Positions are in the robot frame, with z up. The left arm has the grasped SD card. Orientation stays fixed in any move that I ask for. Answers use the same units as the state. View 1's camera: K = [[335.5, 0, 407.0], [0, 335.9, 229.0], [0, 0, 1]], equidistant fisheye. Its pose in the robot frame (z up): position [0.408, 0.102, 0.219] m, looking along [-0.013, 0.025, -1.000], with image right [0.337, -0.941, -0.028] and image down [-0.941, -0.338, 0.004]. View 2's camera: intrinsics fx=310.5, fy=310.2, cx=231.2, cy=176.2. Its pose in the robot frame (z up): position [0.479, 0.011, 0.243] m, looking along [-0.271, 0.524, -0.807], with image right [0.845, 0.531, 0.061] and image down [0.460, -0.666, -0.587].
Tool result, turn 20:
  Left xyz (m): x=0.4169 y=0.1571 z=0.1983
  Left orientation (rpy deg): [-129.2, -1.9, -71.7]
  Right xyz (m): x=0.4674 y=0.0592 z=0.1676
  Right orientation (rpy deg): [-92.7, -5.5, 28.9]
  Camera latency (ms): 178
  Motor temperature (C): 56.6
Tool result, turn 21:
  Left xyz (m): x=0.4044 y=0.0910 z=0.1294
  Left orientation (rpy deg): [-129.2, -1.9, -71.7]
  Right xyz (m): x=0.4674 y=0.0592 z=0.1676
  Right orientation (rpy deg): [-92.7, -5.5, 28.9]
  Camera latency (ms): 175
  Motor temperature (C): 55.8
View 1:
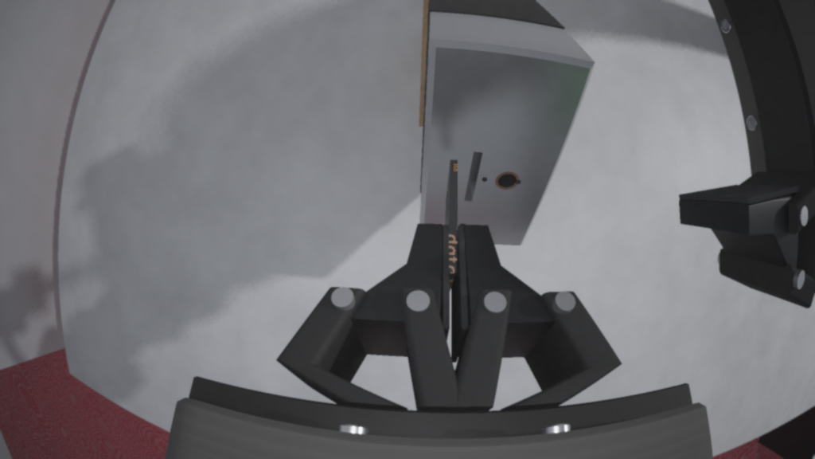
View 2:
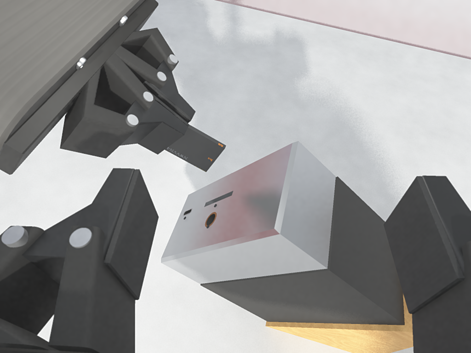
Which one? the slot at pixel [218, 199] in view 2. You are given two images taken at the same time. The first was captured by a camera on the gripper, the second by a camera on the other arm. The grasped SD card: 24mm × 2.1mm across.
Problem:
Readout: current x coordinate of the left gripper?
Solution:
0.4044
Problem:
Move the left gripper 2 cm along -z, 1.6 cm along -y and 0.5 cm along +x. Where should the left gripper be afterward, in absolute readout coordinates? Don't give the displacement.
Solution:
x=0.4094 y=0.0750 z=0.1094
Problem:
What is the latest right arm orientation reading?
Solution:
[-92.7, -5.5, 28.9]
